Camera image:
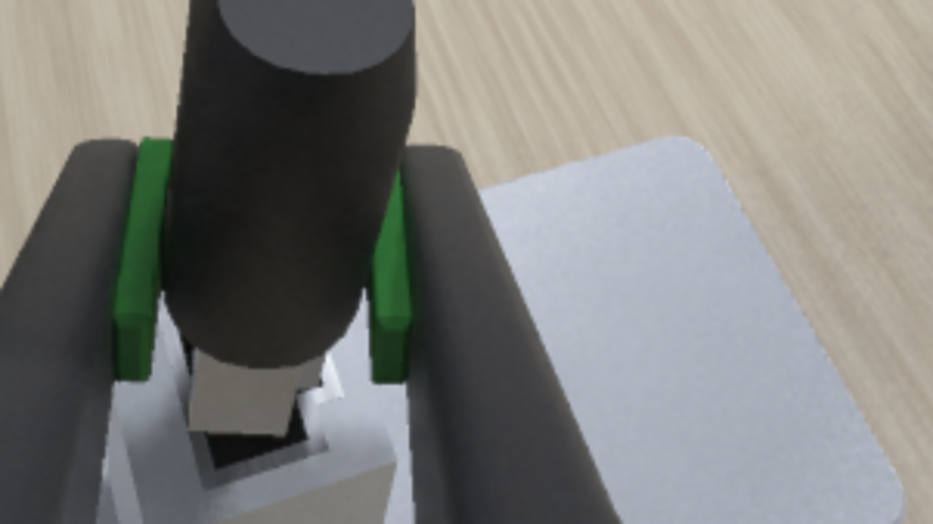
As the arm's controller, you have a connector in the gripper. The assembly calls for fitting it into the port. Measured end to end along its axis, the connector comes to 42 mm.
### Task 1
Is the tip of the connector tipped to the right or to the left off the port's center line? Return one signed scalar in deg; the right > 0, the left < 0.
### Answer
-4.3

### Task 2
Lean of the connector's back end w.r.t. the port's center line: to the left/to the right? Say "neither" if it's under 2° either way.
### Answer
Right

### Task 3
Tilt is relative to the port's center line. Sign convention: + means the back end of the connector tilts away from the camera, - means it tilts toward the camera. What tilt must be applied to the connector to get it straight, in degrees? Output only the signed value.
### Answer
-2.9

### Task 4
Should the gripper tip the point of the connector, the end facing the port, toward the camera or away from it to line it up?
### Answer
Away from it

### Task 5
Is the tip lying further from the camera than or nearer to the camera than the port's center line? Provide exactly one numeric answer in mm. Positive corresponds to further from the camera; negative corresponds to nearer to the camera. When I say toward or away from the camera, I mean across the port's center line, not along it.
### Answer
0.1

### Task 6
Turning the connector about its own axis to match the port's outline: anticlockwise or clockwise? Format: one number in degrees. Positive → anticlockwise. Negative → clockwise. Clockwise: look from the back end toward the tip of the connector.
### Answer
18.5

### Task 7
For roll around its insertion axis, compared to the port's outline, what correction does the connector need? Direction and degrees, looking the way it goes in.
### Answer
Counterclockwise 18.5°
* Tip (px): [239, 353]
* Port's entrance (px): [239, 375]
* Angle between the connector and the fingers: 72.6°
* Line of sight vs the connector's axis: 28.3°
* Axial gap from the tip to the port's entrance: 3.2 mm
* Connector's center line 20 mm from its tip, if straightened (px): [246, 205]
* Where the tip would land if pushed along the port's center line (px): [238, 374]
